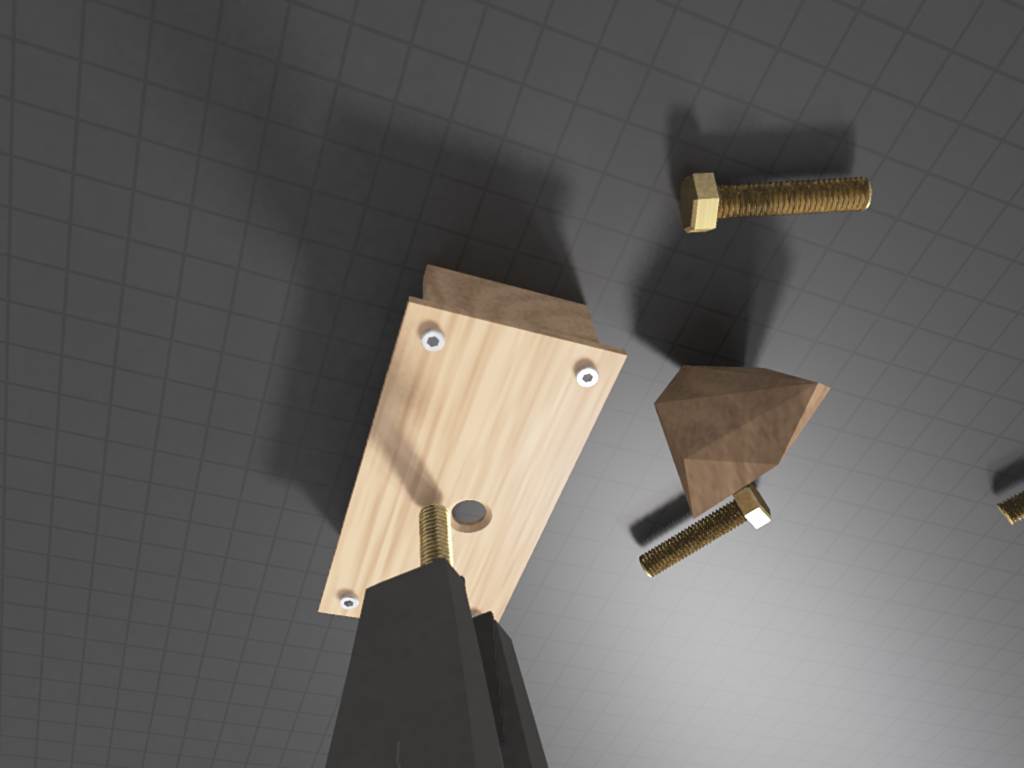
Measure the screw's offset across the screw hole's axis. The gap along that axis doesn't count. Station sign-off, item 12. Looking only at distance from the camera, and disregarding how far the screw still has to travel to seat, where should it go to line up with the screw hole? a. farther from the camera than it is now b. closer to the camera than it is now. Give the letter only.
a

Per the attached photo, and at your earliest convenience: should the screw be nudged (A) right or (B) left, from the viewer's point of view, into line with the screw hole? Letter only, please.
A

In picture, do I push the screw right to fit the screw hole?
Yes

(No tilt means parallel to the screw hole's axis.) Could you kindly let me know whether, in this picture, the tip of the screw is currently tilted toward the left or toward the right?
The tip is tilted toward the left.
